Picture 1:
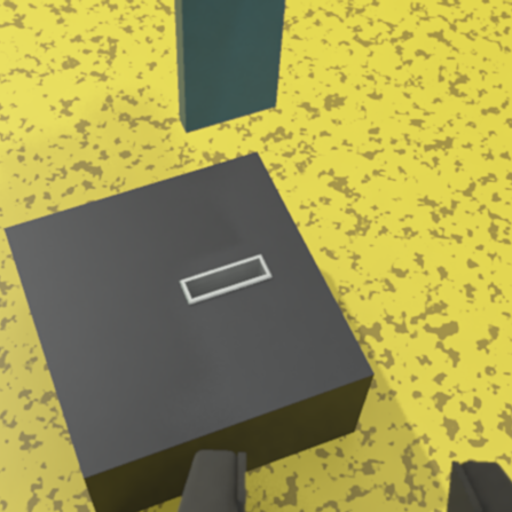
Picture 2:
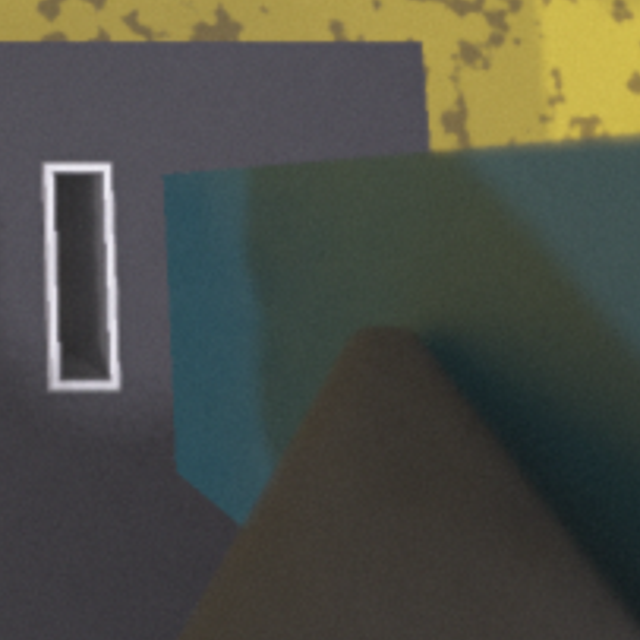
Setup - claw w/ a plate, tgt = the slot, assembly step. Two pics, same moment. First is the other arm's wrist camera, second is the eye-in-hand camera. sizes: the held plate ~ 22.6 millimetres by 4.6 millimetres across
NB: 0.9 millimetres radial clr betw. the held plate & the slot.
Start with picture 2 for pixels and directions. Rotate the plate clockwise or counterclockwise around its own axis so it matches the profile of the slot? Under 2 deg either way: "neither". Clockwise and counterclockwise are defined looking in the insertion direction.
neither
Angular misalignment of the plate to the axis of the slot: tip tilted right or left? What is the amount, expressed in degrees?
0 deg
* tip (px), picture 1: (227, 113)
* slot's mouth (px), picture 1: (225, 278)
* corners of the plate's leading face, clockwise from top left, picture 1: (179, 120), (268, 93), (276, 107), (185, 134)
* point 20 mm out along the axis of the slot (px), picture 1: (226, 241)
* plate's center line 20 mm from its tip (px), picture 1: (229, 51)
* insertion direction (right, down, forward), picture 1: [0.01, 0.53, 0.85]
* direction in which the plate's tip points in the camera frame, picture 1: [0.01, 0.53, 0.85]
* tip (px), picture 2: (197, 319)
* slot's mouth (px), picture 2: (81, 274)
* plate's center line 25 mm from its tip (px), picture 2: (270, 344)
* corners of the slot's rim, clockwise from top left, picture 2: (52, 171), (103, 171), (111, 381), (58, 381)
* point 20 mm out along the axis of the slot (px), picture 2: (104, 282)
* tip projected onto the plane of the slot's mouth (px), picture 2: (81, 278)
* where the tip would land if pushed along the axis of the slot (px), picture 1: (224, 278)
